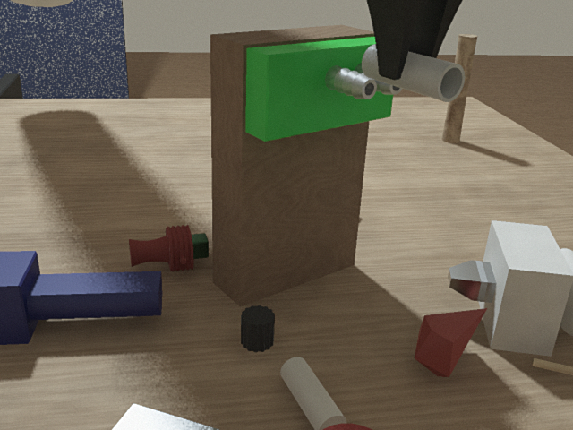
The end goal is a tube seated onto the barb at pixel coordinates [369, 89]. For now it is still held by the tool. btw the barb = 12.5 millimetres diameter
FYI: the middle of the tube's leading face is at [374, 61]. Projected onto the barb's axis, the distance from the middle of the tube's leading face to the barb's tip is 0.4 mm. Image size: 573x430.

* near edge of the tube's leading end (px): [362, 57]
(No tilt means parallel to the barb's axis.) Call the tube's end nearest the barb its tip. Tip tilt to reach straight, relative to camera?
2° toward the camera.
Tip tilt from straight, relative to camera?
2° away from the camera.
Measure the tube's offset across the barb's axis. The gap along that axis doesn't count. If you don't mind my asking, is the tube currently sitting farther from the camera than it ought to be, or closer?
closer
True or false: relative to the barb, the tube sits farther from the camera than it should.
False
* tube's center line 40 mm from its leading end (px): [437, 79]
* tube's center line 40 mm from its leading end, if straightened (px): [439, 79]
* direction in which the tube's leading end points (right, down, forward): [-0.56, -0.38, 0.74]
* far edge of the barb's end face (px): [376, 91]
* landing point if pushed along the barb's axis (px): [373, 60]
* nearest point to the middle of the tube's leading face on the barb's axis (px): [370, 89]
